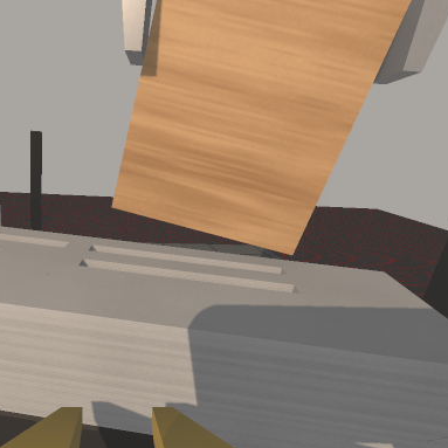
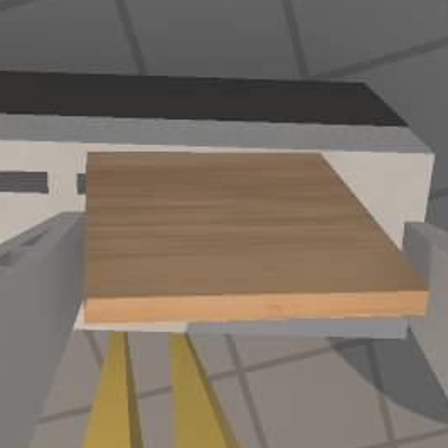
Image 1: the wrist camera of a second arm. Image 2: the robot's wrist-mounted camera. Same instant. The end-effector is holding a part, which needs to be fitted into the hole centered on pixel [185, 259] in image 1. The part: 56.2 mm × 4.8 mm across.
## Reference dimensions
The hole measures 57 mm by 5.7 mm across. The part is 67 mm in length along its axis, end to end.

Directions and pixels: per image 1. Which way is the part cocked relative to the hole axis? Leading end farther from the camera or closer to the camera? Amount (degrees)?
3° farther
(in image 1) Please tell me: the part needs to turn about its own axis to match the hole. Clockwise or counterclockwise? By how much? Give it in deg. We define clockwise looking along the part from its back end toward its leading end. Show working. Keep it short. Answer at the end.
Across its leading end, its midline runs from (112, 205) to (290, 252)
Matched to the hole, that would run from (112, 206) to (290, 252)
So it's rolled about 1° clockwise
So: 1° counterclockwise
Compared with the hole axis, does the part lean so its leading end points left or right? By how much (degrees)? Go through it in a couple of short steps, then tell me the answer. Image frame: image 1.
Leading end at (200, 229)
50 mm back along its center line: (262, 44)
If it were straight, that would be at (232, 41)
The difference has a component of 30.3 px right
At about 4.05 px/mm, that's 30.3 / 4.05 = 7.5 mm
Its back end leans asin(7.5 / 50) = 9° that way, so its leading end points left
So: 9° left
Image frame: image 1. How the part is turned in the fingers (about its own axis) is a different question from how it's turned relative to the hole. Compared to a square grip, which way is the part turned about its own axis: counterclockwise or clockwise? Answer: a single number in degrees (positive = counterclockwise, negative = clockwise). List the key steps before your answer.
Across its leading end, its midline runs from (112, 205) to (290, 252)
Square in the fingers, that would run from (112, 206) to (289, 252)
So it's rolled about 1° clockwise
So: -1
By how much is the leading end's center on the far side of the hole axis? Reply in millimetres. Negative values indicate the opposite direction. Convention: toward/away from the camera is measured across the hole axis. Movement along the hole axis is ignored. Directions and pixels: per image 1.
9.3
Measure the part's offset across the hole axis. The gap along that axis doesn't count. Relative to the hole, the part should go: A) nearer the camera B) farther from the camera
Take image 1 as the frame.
A
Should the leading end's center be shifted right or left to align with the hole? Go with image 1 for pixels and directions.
Left
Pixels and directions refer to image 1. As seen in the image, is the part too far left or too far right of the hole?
Too far right
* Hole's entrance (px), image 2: (189, 187)
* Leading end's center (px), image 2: (205, 161)
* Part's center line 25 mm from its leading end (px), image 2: (221, 202)
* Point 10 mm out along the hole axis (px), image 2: (188, 200)
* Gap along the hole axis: 7.2 mm
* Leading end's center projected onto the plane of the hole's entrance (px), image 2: (205, 153)
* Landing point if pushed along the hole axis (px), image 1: (196, 251)
